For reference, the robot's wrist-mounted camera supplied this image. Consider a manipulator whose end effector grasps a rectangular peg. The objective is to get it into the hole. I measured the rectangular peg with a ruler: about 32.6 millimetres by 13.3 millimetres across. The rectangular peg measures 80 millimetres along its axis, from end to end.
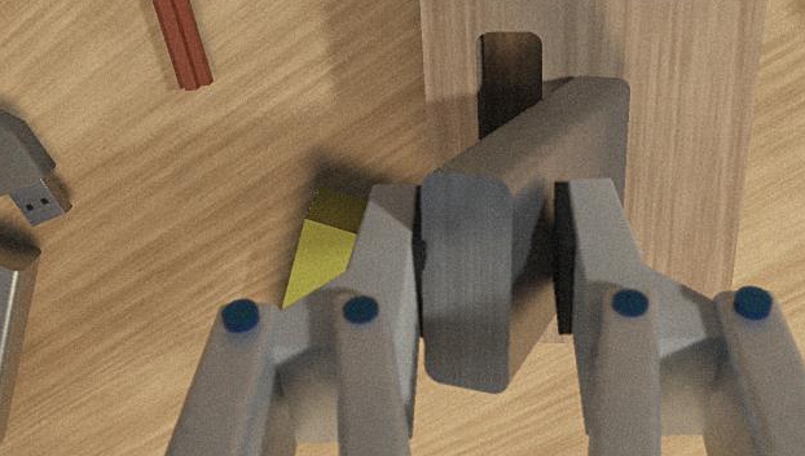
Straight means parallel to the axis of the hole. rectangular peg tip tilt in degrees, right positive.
16
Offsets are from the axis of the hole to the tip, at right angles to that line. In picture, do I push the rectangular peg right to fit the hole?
No
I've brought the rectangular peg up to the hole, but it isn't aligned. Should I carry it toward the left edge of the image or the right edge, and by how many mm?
The left edge, 19.2 mm
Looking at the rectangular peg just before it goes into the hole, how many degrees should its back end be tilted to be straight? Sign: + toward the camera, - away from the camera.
-11°
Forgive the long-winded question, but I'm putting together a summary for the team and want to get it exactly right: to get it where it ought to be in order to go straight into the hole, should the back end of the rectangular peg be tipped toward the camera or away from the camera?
Away
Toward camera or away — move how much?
8.8 mm toward the camera.
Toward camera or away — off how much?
8.8 mm away from the camera.
